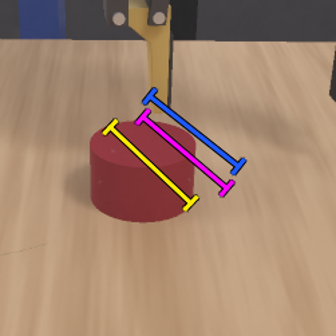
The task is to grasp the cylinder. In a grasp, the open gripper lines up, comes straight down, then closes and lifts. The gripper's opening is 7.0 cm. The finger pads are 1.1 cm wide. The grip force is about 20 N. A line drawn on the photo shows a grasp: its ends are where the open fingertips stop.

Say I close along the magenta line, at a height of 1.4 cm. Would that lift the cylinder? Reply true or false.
false
